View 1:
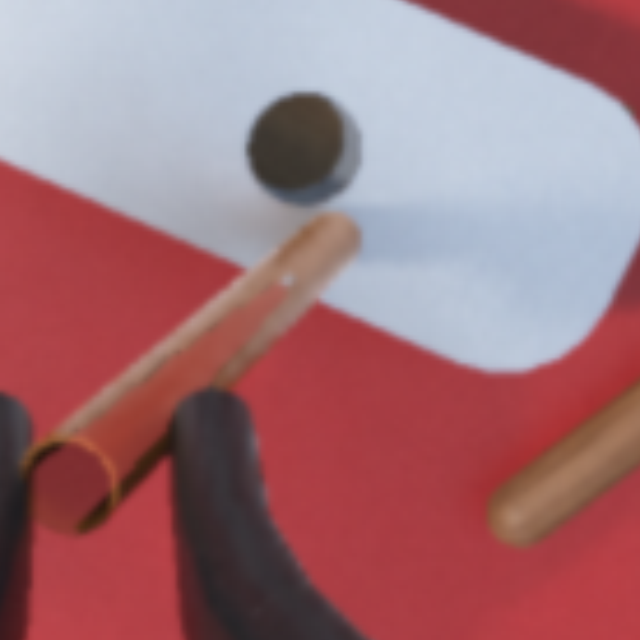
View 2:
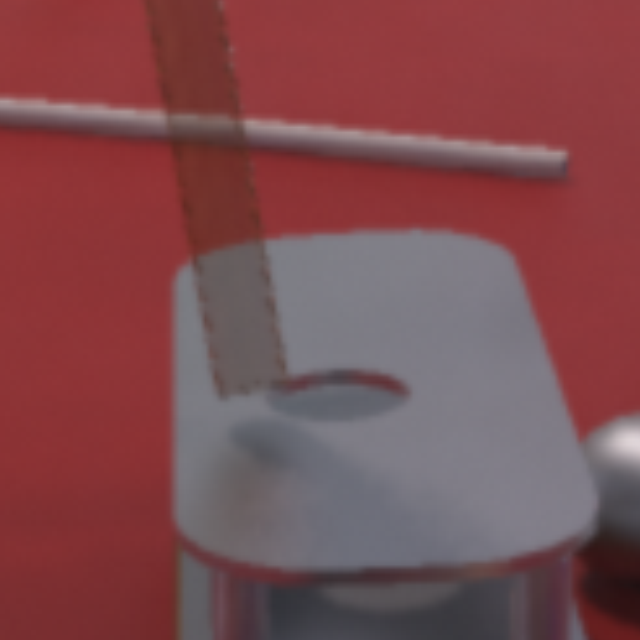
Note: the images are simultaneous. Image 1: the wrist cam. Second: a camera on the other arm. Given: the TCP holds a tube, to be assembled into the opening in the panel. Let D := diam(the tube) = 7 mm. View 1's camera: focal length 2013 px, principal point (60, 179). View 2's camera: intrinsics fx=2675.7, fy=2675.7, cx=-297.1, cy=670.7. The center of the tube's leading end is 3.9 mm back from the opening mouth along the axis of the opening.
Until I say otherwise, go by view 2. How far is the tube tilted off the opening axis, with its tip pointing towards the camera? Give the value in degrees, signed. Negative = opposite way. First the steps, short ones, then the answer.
If it were straight, the tube would be seen about 69° from end-on
It's seen about 83° from end-on
Its back end leans 83 - 69 = 14° farther from the camera, so its tip points closer to the camera
Final answer: +14
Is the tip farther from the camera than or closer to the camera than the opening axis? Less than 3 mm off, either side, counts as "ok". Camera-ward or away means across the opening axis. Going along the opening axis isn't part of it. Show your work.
Tip at (252, 388), opening at (337, 395)
Gap along the axis ≈ 3.9 mm
Pushed straight in, it lands at (253, 426)
Its miss has a component of 27.5 px closer to the camera
Scale that way ≈ 3.79 px/mm
Offset = 27.5 / 3.79 = 7.3 mm
Final answer: Closer
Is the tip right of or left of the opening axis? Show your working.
Tip at (252, 388), opening at (337, 395)
Gap along the axis ≈ 3.9 mm
Pushed straight in, it lands at (253, 426)
Its miss has a component of 84.7 px left
Scale that way ≈ 10.56 px/mm
Offset = 84.7 / 10.56 = 8.0 mm
Final answer: Left
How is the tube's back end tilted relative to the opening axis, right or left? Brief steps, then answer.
Tip at (252, 388)
30 mm back along its center line: (196, 74)
If it were straight, that would be at (243, 78)
The difference has a component of 48.6 px left
At about 11.08 px/mm, that's 48.6 / 11.08 = 4.4 mm
Its back end leans asin(4.4 / 30) = 8° that way, so its tip points right
Final answer: Left
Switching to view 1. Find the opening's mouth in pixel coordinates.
(304, 149)
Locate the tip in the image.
(333, 240)
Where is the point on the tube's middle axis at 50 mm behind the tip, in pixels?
(244, 322)
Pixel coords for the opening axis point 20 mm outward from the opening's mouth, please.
(323, 165)
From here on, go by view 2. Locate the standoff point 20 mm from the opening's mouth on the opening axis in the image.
(334, 197)
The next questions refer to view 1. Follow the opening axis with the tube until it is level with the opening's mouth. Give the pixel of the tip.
(329, 235)
